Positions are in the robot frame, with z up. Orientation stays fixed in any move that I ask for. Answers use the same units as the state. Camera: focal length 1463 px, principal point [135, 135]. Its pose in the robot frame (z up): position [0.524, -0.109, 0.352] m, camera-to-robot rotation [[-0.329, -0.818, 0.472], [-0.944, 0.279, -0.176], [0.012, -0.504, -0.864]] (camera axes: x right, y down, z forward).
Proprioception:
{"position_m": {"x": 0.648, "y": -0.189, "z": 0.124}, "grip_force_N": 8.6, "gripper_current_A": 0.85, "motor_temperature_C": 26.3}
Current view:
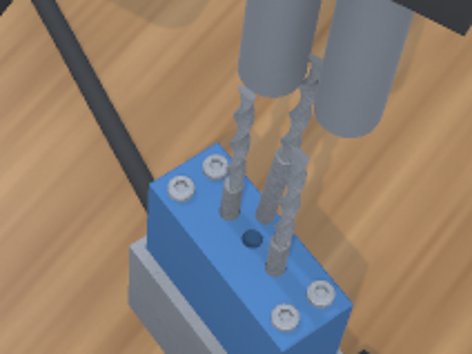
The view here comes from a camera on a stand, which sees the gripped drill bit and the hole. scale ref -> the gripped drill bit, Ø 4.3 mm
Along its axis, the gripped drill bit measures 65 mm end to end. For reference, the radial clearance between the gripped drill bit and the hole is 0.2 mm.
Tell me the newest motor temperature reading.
26.3 C
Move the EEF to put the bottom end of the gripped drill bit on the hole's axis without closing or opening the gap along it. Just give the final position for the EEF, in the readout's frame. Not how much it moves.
{"x": 0.644, "y": -0.184, "z": 0.124}
